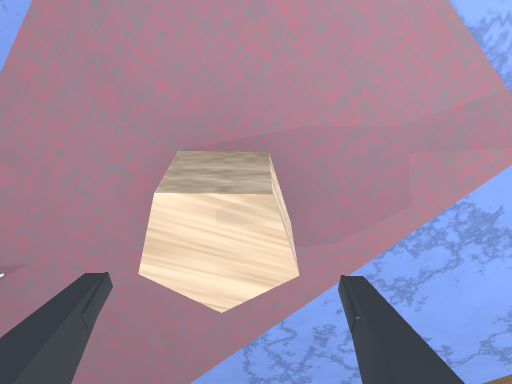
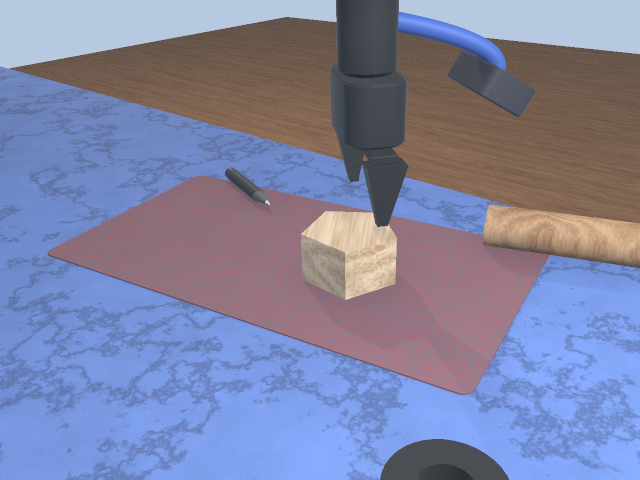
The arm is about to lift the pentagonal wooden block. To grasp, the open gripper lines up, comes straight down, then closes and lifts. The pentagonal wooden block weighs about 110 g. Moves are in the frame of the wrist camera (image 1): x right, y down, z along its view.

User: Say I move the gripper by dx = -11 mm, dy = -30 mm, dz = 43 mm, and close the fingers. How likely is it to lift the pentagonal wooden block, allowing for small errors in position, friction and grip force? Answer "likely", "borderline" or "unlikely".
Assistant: likely

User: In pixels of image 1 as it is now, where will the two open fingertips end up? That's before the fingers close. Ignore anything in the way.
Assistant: (129, 197) and (294, 200)

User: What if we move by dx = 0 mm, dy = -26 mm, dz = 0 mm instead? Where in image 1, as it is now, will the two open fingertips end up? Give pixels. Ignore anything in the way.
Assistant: (111, 210) and (339, 214)

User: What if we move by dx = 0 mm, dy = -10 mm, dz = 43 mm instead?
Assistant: (151, 235) and (316, 237)
